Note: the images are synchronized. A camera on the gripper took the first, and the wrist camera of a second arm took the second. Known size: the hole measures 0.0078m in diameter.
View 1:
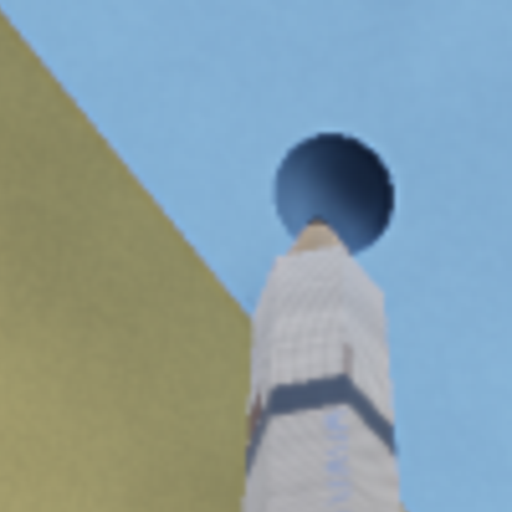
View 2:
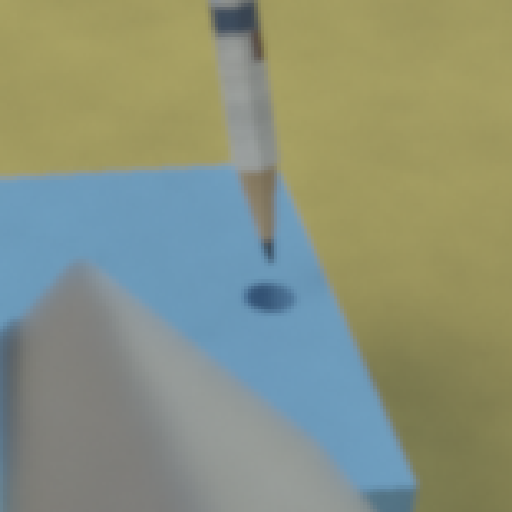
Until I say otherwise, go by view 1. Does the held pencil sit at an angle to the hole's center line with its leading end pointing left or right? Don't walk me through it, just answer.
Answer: Left
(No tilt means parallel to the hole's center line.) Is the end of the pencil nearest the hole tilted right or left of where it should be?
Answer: left
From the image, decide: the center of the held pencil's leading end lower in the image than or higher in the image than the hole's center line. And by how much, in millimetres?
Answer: 0.5 mm lower
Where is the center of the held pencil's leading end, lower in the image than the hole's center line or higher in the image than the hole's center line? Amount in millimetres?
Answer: 0.5 mm lower
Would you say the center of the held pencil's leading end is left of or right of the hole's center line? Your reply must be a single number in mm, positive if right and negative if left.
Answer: 0.6
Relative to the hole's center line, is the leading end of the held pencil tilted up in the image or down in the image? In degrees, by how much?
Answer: 6 degrees up
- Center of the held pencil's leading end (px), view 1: (317, 222)
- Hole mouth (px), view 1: (333, 195)
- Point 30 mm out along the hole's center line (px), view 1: (174, 304)
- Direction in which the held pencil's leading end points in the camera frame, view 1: [-0.06, -0.38, 0.92]
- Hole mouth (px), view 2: (269, 297)
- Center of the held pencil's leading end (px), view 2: (270, 262)
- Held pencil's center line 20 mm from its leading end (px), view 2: (251, 131)
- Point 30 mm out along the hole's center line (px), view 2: (285, 118)
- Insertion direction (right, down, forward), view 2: [-0.02, 0.84, 0.54]
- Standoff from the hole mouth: 5.6 mm
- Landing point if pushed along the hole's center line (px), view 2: (268, 294)
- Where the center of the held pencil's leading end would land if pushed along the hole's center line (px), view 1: (342, 204)
